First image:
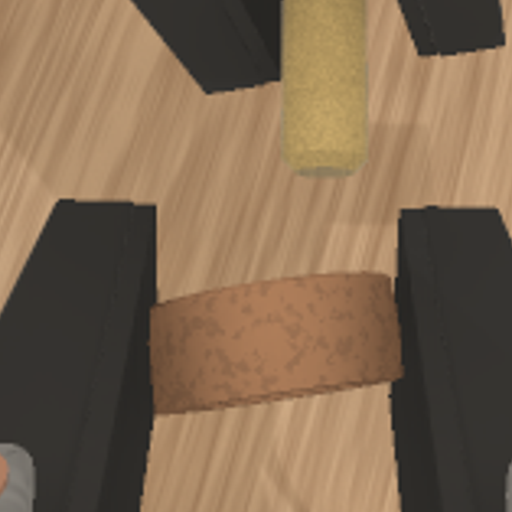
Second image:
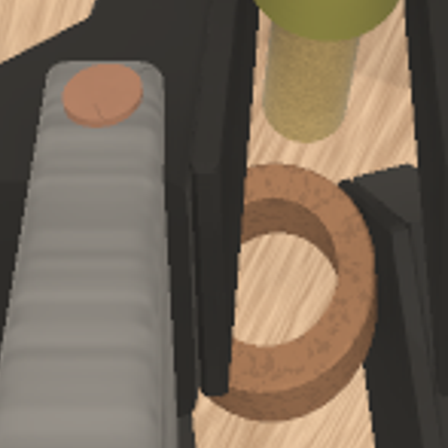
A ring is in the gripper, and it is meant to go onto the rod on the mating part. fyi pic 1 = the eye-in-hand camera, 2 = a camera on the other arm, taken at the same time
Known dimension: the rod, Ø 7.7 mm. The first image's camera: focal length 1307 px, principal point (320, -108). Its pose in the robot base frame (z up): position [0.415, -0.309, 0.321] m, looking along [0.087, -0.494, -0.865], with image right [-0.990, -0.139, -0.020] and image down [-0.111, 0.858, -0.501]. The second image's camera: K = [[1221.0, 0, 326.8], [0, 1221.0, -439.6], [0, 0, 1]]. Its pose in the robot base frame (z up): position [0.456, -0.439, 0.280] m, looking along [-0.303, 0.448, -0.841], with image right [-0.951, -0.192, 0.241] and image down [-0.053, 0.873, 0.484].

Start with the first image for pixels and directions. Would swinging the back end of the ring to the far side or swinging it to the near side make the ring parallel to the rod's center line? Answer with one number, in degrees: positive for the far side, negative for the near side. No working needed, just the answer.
0.2
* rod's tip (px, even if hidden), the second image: (303, 108)
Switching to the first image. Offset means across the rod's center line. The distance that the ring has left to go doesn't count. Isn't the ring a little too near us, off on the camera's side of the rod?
Yes
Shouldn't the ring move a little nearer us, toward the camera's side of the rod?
No
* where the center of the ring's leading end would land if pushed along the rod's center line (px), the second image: (277, 209)
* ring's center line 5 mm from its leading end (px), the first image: (277, 361)
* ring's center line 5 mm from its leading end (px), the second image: (273, 291)
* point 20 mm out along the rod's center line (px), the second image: (287, 215)
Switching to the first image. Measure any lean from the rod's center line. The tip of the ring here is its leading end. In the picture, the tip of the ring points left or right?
left
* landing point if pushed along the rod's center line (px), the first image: (271, 153)
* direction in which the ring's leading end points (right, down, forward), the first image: [-0.14, -0.91, 0.38]
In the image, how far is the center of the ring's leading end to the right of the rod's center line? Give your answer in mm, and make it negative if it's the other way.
-4.4
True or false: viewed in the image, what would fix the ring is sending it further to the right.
True
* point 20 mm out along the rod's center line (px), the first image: (324, 420)
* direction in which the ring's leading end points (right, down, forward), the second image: [-0.05, -0.78, -0.62]
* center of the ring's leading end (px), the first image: (269, 293)
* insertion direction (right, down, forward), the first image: [0.00, -0.92, 0.39]
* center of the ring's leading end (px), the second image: (269, 268)
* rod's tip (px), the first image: (324, 172)
